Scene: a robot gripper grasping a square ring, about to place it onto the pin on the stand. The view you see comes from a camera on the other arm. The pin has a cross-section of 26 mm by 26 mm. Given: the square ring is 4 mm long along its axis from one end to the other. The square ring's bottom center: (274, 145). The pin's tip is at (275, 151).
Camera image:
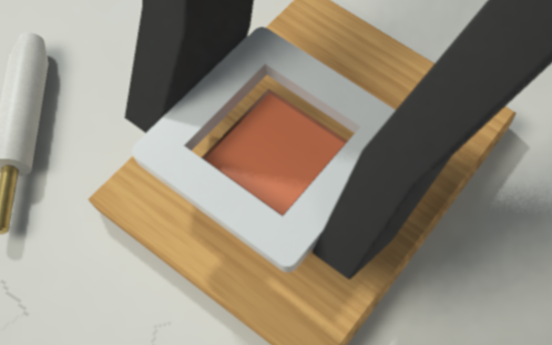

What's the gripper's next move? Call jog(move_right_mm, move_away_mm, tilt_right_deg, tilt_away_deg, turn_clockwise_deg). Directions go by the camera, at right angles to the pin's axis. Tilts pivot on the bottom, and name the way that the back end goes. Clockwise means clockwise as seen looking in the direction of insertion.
jog(-0.1, 0.0, 0, 0, 0)
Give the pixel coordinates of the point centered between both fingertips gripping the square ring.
(261, 179)
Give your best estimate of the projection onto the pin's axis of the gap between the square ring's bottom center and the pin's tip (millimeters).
2 mm
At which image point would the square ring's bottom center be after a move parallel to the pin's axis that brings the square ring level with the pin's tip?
(275, 151)
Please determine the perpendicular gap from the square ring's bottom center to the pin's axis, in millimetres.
0 mm
